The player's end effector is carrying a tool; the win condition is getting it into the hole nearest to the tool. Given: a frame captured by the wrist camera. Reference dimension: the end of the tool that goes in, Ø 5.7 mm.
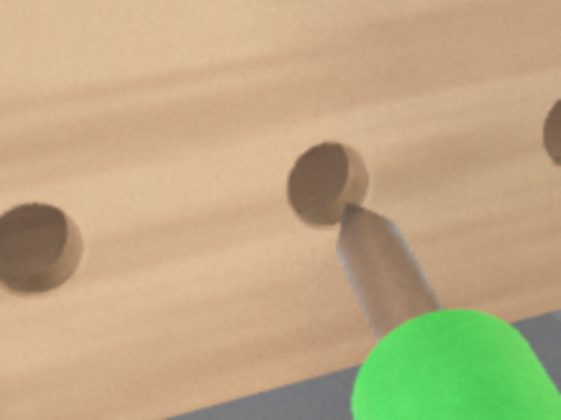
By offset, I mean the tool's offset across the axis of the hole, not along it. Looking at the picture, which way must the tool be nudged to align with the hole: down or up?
Up
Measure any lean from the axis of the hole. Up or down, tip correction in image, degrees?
Down 5°
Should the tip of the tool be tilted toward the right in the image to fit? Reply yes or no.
no
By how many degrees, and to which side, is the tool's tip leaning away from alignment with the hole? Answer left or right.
13 degrees, right
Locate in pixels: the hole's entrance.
(330, 185)
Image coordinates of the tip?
(349, 206)
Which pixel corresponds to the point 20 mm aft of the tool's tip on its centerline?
(402, 308)
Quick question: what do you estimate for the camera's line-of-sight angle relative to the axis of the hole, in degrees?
28
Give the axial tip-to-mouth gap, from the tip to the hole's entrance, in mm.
3
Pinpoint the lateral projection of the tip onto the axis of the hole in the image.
(343, 193)
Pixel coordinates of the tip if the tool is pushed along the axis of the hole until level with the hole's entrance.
(336, 197)
